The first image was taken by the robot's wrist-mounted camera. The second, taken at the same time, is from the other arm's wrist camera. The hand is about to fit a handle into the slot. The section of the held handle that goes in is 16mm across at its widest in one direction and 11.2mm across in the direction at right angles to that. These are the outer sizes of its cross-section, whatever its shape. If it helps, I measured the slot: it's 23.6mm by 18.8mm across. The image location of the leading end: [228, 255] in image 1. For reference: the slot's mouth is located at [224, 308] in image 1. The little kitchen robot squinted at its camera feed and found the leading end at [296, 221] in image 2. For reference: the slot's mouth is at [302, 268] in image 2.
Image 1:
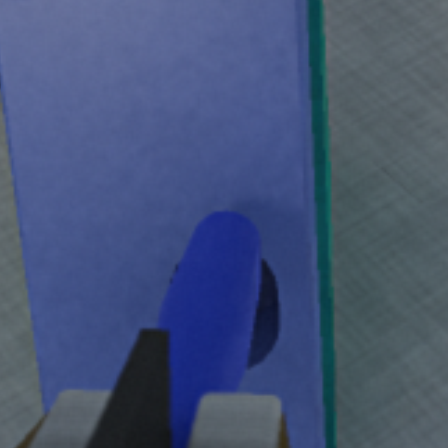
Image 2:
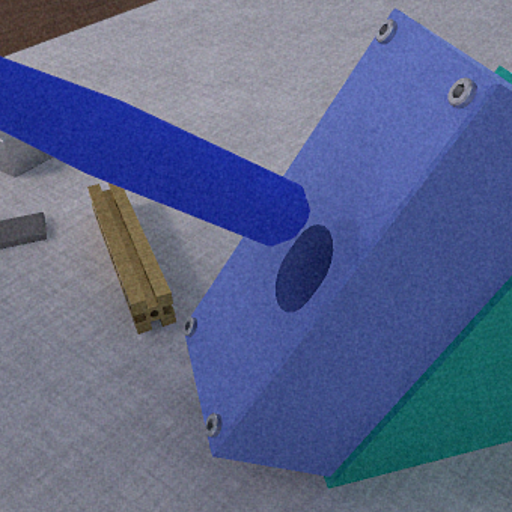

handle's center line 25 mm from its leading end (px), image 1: [216, 294]
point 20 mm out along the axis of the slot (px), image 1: [214, 345]
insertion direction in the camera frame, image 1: [0.00, -0.40, 0.91]
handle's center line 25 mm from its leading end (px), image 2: [203, 180]
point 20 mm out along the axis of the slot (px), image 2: [234, 243]
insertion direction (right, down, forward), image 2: [0.83, 0.30, 0.47]
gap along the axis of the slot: 10.9 mm
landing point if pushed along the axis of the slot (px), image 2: [333, 236]
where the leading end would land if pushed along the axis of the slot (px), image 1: [233, 239]

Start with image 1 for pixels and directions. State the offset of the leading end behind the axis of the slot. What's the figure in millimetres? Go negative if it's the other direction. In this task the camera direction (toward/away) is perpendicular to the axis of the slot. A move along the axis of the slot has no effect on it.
-12.2

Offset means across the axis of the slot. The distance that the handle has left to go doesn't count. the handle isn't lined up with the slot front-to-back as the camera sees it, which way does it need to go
back, away from the camera

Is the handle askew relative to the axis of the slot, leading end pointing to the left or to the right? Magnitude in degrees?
0.1 degrees left

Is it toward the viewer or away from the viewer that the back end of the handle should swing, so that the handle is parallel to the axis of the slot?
away

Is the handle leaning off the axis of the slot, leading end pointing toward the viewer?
no

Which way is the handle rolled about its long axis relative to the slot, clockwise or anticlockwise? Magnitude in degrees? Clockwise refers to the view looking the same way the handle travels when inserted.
3.5 degrees clockwise

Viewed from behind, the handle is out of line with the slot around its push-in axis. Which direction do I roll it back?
Counterclockwise
